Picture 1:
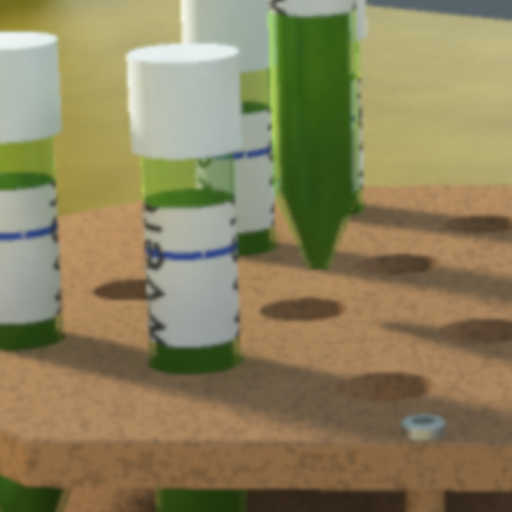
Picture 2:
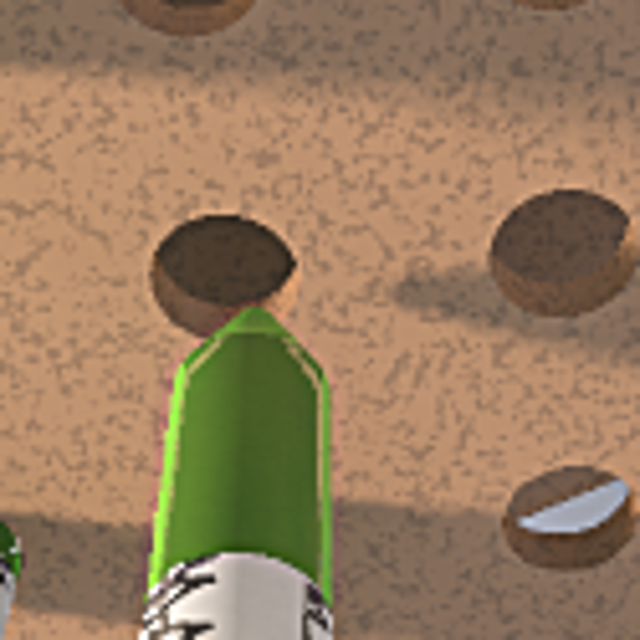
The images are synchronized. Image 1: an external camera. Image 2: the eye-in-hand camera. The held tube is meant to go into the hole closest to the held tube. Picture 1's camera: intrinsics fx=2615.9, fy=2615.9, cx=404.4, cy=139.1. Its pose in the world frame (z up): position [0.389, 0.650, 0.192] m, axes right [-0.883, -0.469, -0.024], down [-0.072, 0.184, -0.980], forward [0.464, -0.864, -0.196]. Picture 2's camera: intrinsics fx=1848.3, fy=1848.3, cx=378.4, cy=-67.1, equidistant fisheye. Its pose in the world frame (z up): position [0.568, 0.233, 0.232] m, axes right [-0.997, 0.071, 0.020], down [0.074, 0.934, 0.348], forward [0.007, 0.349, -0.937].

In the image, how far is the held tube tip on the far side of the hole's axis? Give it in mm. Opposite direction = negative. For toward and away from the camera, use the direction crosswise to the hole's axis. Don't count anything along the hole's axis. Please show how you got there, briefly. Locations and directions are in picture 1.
Picture 1: leading end at (318, 267), hole at (303, 309)
Picture 2: leading end at (256, 322), hole at (224, 279)
Let g be the gap along the axis, d the offset away from picture 1's camera, and s the offset to the right in picture 1
s ≈ 2.5 mm
In picture 1 it looks 6.2 mm out along the axis: 0.97 g + 0.26 d = 6.2
In picture 2 it looks 3.4 mm out along the axis: 0.52 g - 0.64 d - 0.57 s = 3.4
Solving: g = 6.9 mm, d = -1.9 mm
So: -1.9
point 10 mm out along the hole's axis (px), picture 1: (301, 245)
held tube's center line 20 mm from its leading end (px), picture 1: (315, 137)
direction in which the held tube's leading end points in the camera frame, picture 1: [0.02, 0.98, 0.20]
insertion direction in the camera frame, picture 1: [0.02, 0.98, 0.20]
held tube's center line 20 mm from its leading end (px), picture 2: (247, 459)
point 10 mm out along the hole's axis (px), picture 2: (217, 339)
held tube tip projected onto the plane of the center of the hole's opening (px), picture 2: (259, 281)
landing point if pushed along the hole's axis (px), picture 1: (320, 312)
